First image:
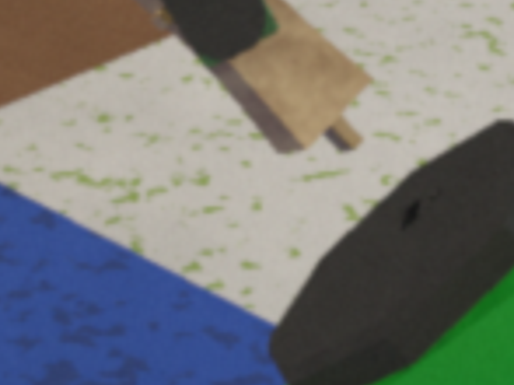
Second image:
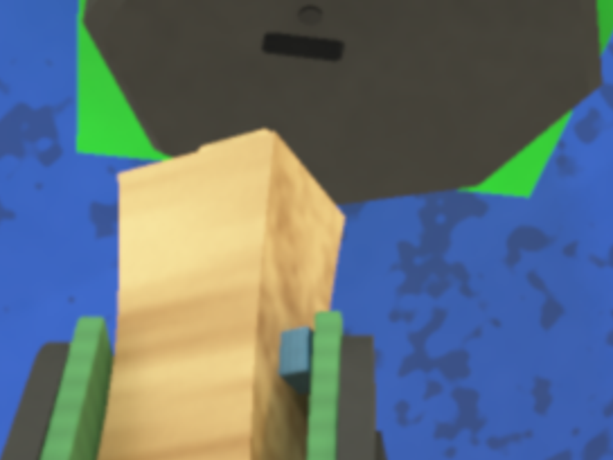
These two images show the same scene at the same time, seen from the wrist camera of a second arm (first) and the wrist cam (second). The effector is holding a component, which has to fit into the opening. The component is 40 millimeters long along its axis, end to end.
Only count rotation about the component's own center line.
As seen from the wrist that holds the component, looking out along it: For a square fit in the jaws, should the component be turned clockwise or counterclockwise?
clockwise
